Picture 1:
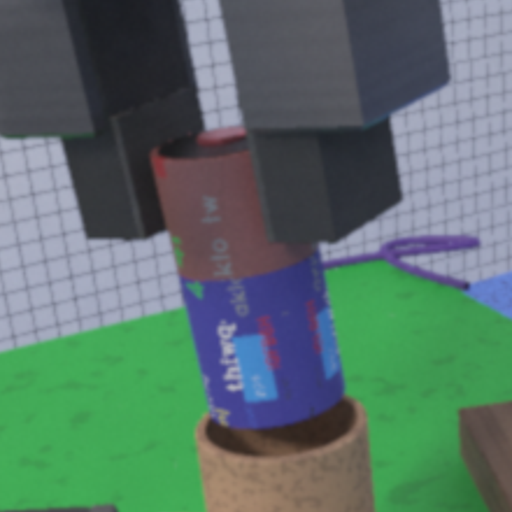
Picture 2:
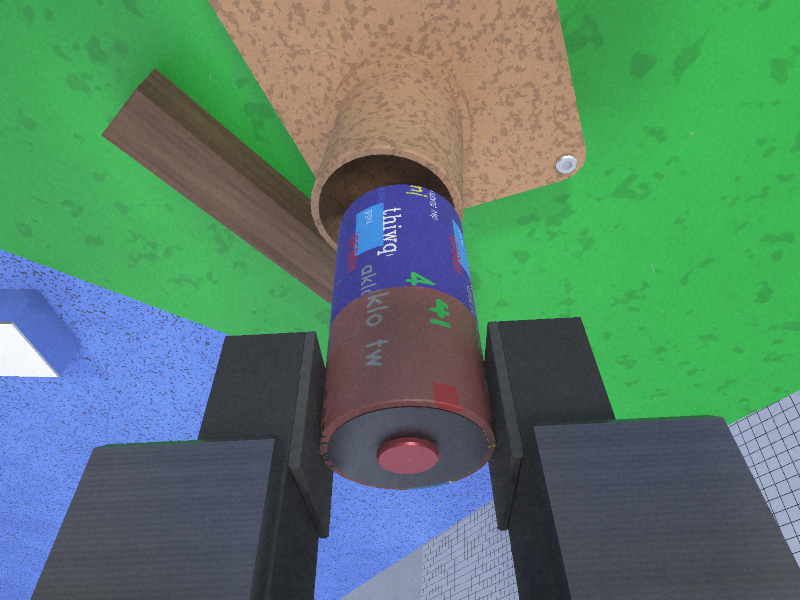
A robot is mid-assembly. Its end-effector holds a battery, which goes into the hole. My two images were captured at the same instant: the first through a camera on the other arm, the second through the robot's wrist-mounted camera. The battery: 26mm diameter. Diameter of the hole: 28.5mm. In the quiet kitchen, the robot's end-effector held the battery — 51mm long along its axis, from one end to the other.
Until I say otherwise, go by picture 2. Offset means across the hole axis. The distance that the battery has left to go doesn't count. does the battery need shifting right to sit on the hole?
no

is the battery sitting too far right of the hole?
yes

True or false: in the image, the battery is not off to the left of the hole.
True

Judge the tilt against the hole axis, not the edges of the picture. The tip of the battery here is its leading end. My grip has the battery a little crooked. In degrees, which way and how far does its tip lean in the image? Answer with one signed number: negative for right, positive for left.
5°

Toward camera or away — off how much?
3.3 mm away from the camera.

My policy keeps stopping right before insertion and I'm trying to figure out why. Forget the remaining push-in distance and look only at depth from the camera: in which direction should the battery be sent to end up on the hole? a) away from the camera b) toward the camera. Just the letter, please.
b

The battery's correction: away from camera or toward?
Toward the camera.
